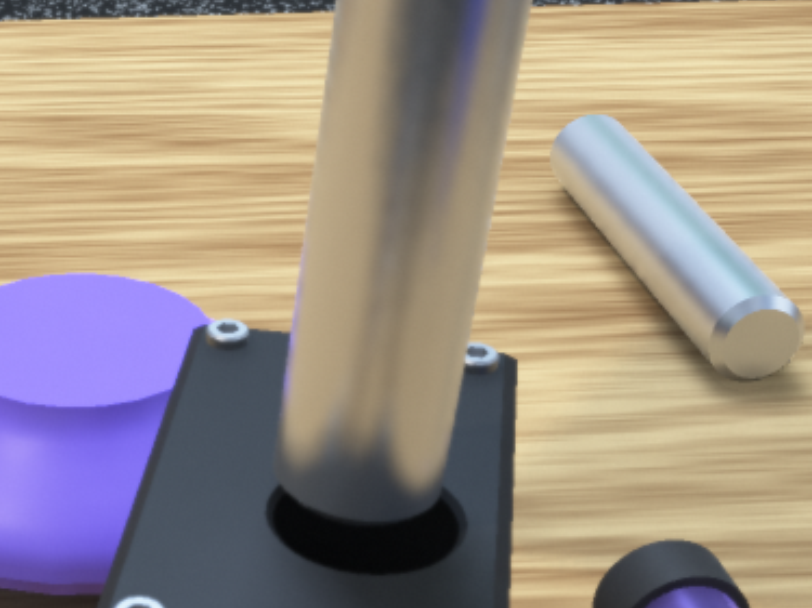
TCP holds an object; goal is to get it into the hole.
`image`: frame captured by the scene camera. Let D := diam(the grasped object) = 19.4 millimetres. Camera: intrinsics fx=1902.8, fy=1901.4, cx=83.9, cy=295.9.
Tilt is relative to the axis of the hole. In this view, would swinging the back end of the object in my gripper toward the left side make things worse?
No
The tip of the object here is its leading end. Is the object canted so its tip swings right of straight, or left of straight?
Left
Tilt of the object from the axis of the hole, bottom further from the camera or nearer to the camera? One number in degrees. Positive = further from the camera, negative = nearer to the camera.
-1
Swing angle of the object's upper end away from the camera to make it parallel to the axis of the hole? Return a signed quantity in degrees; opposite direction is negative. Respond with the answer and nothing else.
-1
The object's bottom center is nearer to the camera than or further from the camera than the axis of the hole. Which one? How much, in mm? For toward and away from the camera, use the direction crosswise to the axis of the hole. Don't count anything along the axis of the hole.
4.3 mm further
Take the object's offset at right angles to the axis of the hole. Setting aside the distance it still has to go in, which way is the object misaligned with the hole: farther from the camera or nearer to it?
Farther
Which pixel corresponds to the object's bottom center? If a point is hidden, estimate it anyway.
(354, 488)
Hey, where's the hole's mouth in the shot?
(365, 515)
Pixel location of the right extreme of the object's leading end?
(421, 498)
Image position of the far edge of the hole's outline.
(369, 465)
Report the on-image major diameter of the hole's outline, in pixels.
187
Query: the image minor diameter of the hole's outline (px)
104
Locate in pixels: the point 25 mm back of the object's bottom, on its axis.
(385, 297)
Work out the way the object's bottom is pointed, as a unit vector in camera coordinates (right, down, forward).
[-0.07, 0.89, 0.46]
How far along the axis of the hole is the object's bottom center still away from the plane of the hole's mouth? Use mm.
0.8 mm
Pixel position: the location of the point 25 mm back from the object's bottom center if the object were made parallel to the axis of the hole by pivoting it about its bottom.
(367, 297)
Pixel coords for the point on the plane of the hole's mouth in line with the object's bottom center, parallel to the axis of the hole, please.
(354, 493)
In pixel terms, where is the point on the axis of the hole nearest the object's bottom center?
(366, 510)
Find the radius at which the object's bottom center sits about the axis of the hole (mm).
4.5
